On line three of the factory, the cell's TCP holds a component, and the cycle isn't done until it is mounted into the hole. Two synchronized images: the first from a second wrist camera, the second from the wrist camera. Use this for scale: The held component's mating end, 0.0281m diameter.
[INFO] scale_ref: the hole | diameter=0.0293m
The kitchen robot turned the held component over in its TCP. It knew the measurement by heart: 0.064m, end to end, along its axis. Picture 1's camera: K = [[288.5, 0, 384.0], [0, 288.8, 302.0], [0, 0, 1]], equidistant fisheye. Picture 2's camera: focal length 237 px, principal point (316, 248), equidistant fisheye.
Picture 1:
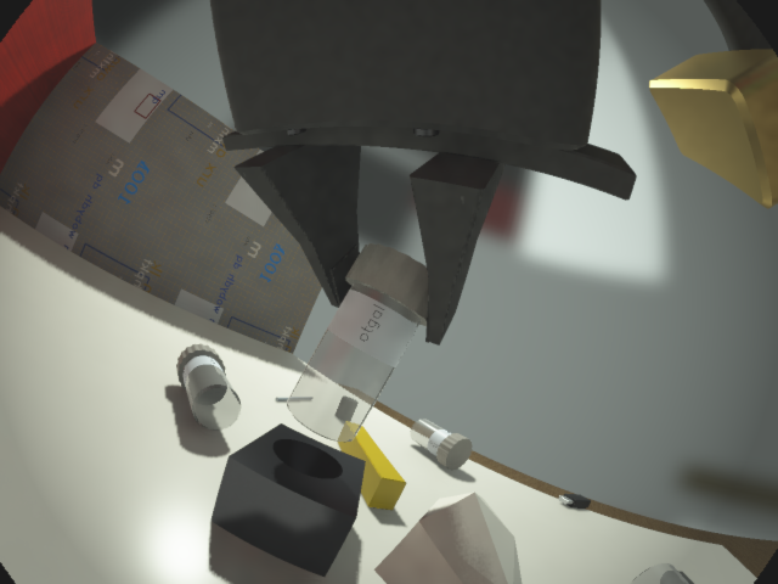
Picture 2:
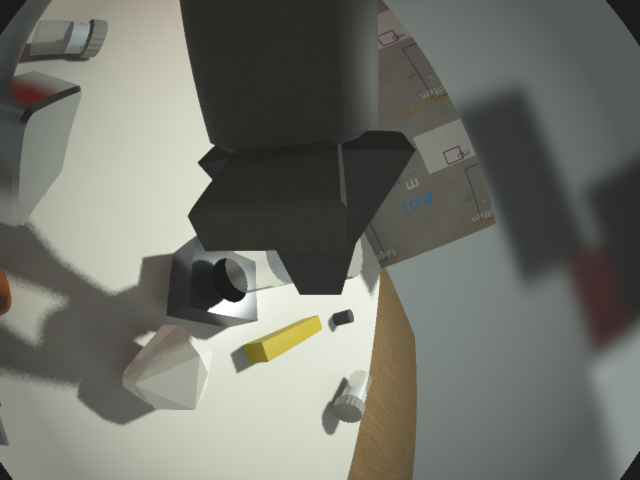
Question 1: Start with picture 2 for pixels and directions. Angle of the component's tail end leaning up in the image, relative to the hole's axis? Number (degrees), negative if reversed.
-5
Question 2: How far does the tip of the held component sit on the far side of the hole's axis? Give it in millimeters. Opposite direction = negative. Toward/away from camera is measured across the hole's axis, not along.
-3.0
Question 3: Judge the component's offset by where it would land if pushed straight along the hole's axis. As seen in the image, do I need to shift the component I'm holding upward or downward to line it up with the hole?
downward
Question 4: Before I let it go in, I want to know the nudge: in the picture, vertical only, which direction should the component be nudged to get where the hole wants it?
Down
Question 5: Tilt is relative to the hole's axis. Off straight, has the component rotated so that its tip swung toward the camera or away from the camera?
Away from the camera
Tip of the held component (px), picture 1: (319, 421)
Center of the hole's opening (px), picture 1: (308, 457)
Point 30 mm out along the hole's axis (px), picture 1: (335, 391)
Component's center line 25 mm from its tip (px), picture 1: (352, 364)
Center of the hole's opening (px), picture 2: (230, 280)
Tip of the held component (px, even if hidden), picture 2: (244, 268)
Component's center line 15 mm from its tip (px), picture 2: (262, 263)
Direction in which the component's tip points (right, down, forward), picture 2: [-0.83, 0.25, 0.50]
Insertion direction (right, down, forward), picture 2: [-0.84, 0.35, 0.42]
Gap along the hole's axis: 17.7 mm
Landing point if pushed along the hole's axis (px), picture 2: (225, 277)
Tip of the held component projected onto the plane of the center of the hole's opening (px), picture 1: (303, 460)
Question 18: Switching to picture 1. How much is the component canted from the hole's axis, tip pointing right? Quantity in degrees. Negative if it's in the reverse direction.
-7
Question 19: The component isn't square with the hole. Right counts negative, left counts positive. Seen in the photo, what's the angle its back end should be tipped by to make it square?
7°
